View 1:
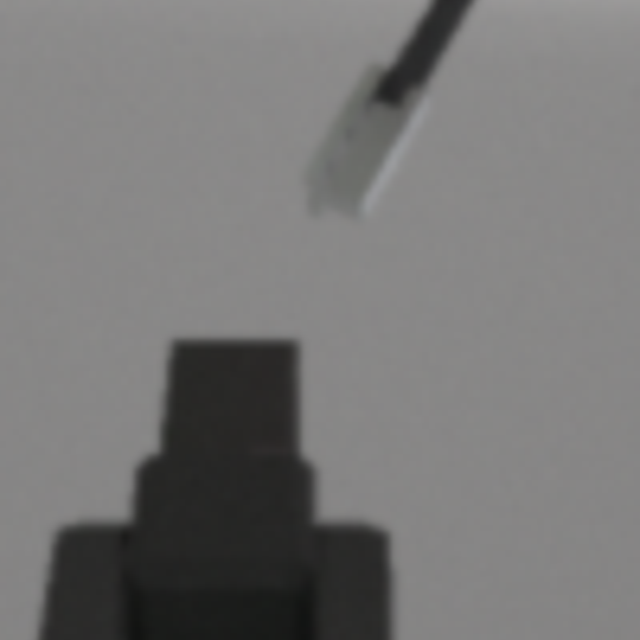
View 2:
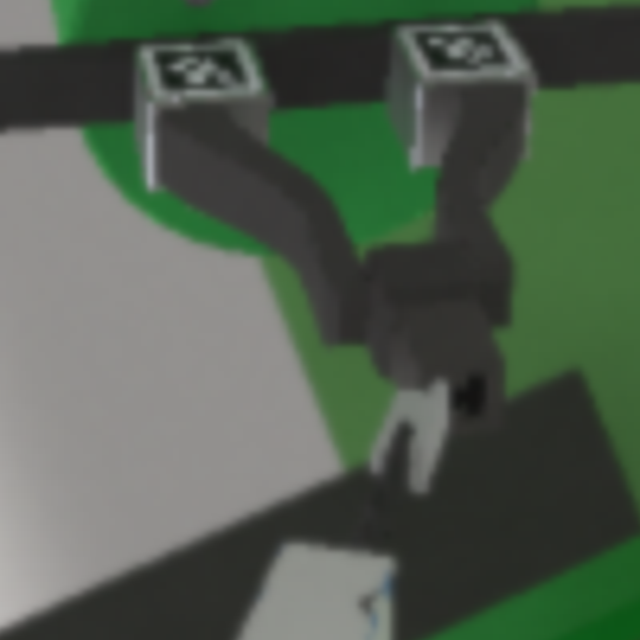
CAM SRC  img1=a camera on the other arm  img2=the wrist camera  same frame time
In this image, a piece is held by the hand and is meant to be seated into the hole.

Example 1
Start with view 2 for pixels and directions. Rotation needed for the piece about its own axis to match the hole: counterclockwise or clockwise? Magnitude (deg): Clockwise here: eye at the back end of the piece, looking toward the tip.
Hard to tell from this view: probably between 22.0 degrees clockwise and 7.0 degrees counterclockwise. A closer look or another angle would help.

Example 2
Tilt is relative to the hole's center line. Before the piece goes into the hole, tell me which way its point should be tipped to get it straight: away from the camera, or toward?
Toward

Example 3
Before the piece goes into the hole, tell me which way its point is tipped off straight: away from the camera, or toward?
Away

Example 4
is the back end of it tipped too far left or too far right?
left

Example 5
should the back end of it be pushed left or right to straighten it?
right

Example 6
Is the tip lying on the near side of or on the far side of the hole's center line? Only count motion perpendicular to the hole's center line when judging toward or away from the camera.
Near side
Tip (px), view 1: (333,202)
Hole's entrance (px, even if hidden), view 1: (235,387)
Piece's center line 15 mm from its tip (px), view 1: (405,82)
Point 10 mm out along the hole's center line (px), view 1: (240,301)
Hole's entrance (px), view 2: (460,398)
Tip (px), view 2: (423,401)
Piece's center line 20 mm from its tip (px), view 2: (386,495)
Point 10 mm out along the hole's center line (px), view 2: (485,454)
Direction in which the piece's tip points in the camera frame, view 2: [0.23, -0.29, 0.93]
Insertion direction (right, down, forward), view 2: [-0.20, -0.46, 0.86]
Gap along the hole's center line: 11.5 mm
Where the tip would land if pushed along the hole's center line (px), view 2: (397,338)
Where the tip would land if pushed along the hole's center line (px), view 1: (333,298)

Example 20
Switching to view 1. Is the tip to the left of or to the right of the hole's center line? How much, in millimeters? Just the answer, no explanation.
7.5 mm right
